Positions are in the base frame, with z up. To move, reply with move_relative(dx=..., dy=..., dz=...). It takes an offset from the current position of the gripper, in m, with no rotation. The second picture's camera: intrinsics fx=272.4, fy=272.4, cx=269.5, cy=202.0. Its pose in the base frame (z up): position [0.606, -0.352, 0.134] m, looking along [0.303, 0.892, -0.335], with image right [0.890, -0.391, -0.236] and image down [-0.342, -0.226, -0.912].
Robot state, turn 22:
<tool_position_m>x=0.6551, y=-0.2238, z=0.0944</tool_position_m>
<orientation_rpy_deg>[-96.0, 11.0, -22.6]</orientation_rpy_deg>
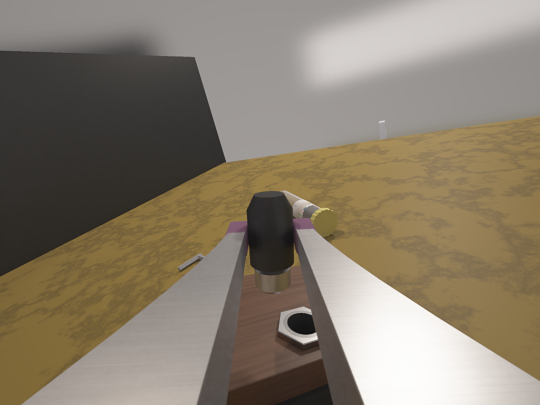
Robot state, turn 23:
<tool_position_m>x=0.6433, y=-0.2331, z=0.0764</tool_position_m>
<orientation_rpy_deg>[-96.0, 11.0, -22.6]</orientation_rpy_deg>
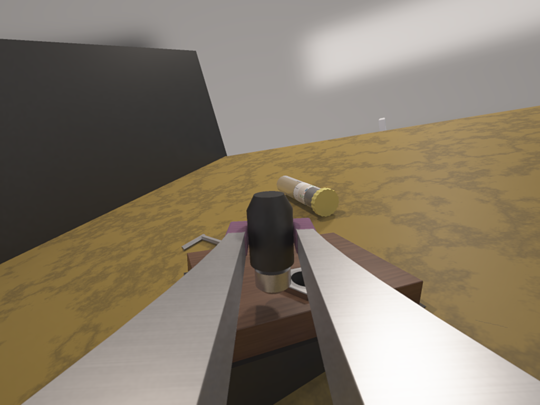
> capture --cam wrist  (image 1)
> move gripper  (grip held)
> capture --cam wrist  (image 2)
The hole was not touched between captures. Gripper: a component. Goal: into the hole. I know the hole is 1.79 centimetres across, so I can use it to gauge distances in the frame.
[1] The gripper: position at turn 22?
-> x=0.6551, y=-0.2238, z=0.0944
